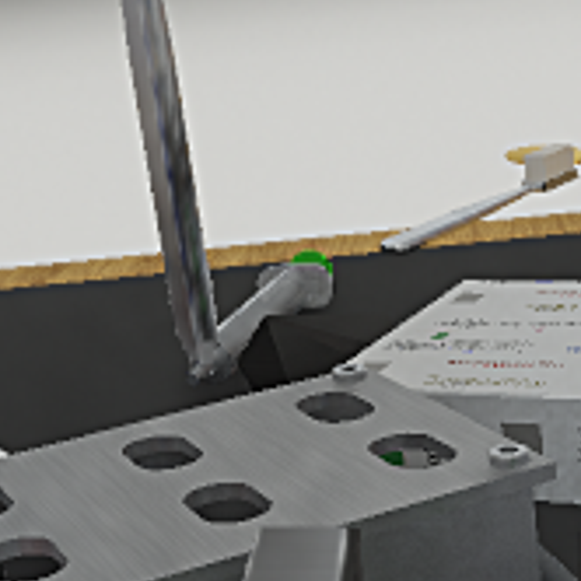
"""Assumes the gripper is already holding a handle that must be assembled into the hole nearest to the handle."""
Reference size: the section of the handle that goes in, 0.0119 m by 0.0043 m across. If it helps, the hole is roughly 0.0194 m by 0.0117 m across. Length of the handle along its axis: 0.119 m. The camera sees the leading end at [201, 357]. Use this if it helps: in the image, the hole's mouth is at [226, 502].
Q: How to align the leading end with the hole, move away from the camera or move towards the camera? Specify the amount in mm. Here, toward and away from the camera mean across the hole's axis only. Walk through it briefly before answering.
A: Leading end at [201, 357], hole at [226, 502]
Gap along the axis ≈ 23.7 mm
Pushed straight in, it lands at [224, 496]
Its miss has a component of 6.4 px away from the camera
Scale that way ≈ 2.16 px/mm
Offset = 6.4 / 2.16 = 3.0 mm
=> 3.0 mm towards
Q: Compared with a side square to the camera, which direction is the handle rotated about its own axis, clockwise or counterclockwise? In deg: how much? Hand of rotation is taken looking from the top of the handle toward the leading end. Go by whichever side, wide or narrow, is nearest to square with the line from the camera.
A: 18 deg counterclockwise
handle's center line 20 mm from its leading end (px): [180, 232]
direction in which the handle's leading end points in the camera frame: [0.10, 0.91, 0.40]
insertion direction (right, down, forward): [0.10, 0.91, 0.41]
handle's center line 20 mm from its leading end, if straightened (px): [180, 232]
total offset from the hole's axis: 3.0 mm
